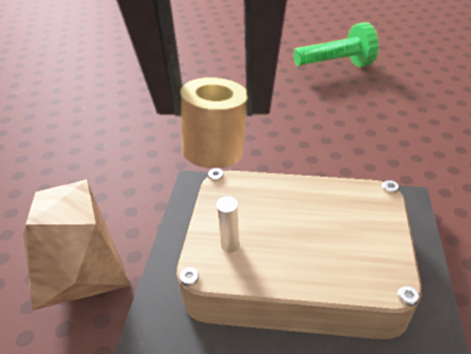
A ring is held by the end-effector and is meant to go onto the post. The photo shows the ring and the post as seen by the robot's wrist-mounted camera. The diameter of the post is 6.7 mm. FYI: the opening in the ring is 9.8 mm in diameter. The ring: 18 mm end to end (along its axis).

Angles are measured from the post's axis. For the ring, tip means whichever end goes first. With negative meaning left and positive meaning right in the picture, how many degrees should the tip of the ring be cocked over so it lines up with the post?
6°
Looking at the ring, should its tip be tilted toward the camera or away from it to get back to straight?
away
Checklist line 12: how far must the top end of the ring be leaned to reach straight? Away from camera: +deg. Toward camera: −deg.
-5°
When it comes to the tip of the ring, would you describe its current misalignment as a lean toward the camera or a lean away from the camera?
Toward
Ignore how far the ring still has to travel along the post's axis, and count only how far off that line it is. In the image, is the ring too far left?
Yes
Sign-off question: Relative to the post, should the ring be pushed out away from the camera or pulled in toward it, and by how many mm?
Out away from the camera, 3.4 mm
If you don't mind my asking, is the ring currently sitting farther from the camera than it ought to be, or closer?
closer
